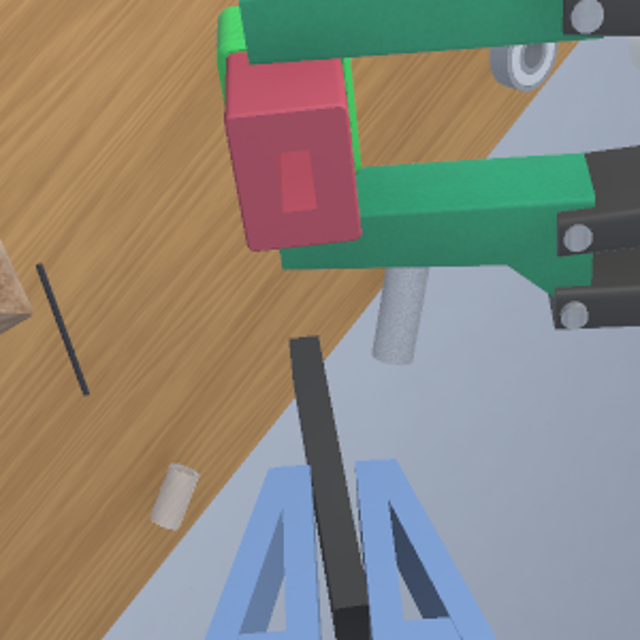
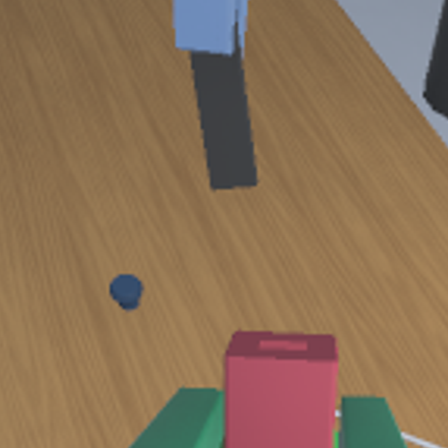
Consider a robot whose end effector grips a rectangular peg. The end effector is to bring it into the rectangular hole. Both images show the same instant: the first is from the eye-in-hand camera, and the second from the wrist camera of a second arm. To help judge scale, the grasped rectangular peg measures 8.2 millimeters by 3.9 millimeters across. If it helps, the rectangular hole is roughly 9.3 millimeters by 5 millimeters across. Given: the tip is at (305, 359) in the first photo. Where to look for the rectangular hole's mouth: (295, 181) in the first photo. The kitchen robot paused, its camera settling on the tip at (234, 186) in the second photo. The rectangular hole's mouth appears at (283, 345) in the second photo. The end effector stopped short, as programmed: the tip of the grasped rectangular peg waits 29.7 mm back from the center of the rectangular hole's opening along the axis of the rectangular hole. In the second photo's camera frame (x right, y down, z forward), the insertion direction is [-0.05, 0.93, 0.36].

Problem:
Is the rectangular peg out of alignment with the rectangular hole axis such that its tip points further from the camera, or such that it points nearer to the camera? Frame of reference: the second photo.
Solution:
further
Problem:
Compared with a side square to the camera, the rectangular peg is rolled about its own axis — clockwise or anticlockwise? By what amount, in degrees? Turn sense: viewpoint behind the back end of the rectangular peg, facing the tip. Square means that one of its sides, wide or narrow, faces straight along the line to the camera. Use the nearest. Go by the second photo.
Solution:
Can't tell exactly from this view: probably between 30° clockwise and 3° anticlockwise. A closer look or another angle would help.
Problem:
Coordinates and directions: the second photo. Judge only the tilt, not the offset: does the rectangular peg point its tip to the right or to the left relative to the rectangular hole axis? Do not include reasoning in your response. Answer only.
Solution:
right
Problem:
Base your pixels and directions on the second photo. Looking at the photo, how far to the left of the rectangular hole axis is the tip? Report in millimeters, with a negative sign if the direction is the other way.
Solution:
+9.8
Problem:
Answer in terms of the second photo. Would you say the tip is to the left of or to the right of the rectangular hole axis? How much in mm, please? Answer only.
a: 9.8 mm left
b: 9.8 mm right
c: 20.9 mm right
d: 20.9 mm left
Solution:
a
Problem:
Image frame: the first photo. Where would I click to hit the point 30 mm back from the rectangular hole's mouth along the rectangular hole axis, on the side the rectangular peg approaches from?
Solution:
(303, 296)
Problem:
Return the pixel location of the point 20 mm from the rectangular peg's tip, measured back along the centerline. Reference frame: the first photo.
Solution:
(325, 473)
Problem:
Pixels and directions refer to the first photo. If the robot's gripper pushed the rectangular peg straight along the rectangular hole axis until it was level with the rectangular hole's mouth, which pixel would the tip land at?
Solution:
(298, 242)
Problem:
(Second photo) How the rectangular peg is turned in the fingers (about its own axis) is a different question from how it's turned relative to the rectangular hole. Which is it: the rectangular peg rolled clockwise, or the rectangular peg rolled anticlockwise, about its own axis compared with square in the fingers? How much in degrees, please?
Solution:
0°
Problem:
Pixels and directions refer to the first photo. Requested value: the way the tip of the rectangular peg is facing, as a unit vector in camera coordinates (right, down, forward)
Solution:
[-0.18, -0.78, 0.59]
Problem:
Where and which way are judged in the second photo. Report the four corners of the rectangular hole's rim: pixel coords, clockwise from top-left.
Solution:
(260, 340), (307, 342), (306, 350), (258, 348)
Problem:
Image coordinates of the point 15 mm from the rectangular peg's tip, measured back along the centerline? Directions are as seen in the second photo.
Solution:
(222, 98)
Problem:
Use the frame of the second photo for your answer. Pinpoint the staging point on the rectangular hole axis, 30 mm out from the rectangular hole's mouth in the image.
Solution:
(288, 188)
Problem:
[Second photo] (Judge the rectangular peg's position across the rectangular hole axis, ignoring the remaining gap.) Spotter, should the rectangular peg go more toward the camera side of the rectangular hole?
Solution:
Yes
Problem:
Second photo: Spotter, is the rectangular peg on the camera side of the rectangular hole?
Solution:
No
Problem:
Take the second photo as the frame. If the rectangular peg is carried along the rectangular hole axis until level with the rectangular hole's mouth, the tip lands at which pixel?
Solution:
(234, 341)
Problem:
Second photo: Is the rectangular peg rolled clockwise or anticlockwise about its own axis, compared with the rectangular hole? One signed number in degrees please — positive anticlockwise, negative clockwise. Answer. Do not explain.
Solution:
-3
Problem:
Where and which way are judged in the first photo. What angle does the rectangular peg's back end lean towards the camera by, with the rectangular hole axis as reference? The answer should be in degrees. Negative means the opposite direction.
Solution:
-8
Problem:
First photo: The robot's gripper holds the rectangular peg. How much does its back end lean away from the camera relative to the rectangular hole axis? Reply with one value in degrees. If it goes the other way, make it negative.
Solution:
+8
